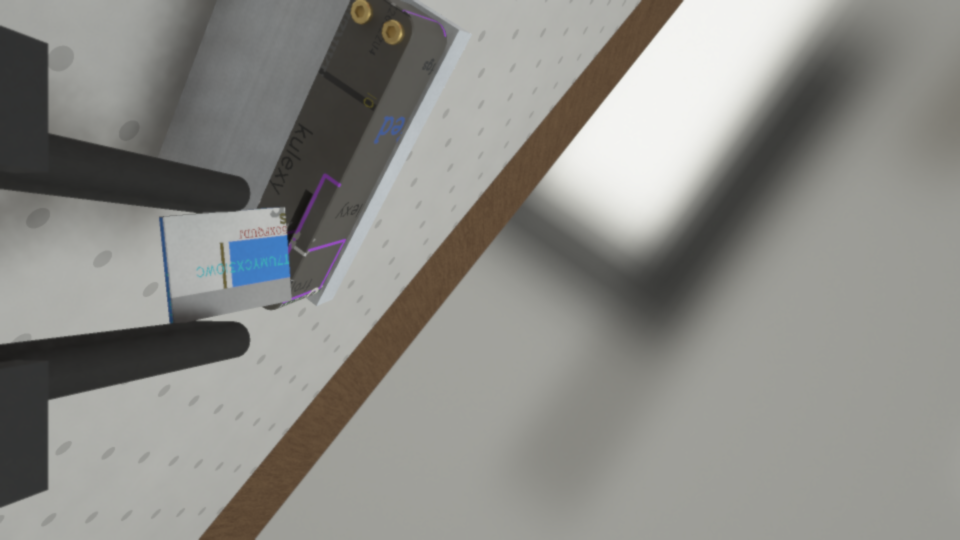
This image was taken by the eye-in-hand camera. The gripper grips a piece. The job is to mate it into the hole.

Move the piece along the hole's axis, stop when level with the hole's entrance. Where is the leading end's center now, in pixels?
[296, 251]
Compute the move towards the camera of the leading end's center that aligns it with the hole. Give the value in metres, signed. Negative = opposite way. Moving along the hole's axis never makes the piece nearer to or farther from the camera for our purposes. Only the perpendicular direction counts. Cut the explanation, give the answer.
0.000
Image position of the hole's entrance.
[290, 230]
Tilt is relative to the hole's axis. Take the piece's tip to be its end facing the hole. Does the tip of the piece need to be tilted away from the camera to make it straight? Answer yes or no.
yes
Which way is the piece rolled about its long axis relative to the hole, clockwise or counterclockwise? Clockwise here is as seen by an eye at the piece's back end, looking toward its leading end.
Counterclockwise
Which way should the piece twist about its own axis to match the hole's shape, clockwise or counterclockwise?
Clockwise
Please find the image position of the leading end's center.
[286, 254]
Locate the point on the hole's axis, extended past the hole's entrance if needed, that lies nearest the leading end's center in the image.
[280, 233]
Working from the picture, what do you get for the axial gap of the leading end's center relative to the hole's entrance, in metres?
0.005
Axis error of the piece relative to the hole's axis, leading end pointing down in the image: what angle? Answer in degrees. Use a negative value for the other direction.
6
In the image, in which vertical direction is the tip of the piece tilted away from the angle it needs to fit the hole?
Down
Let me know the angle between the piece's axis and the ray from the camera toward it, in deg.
54
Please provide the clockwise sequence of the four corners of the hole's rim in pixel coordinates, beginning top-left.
[305, 188], [313, 194], [276, 270], [269, 265]
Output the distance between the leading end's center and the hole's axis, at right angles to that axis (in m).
0.006
